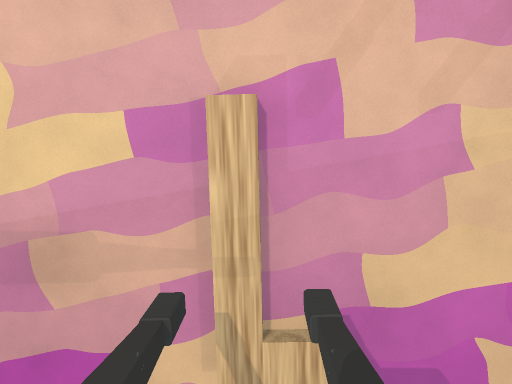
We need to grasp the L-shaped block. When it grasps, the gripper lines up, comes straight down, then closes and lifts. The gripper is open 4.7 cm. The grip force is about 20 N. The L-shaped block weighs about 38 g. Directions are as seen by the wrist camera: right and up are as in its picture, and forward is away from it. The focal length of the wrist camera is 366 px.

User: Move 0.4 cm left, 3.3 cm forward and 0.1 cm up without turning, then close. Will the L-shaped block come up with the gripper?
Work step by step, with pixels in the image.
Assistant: Open fingertips: (191, 280) and (287, 278)
Their height above the table: 1.9 cm
Way in: clear.
Between the pads: nothing. They close 0.6 cm short of it.
Answer: No.

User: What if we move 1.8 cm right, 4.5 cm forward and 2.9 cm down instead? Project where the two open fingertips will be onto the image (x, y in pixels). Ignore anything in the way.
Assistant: (236, 332) and (326, 330)

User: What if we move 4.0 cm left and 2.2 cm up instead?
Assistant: (85, 247) and (202, 244)

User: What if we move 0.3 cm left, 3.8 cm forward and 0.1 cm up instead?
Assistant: (193, 277) and (287, 275)

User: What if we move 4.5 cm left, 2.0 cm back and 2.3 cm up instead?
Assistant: (44, 254) and (180, 250)

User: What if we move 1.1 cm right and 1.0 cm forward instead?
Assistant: (216, 296) and (327, 294)

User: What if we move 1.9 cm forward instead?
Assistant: (193, 291) and (298, 288)

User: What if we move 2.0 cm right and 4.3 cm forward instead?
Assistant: (240, 278) and (331, 276)
